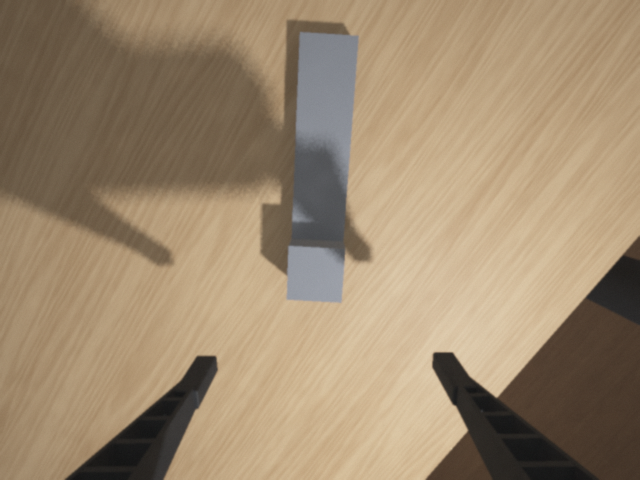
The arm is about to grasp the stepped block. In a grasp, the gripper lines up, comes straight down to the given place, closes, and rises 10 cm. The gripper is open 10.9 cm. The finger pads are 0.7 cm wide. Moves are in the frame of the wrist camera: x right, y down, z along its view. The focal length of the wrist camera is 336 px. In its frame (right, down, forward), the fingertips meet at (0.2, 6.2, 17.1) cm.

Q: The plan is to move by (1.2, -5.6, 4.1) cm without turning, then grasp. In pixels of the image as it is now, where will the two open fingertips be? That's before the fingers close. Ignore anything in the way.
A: (256, 251) and (429, 248)

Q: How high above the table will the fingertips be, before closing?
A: 1.7 cm

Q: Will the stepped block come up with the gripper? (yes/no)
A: yes

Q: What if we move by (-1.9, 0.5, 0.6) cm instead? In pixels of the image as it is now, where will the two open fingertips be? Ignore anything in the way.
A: (185, 368) and (391, 365)

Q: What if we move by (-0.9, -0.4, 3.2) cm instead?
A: (219, 336) and (399, 333)

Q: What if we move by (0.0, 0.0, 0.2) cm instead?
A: (219, 361) and (430, 358)

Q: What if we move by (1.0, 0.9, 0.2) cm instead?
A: (237, 378) and (449, 375)
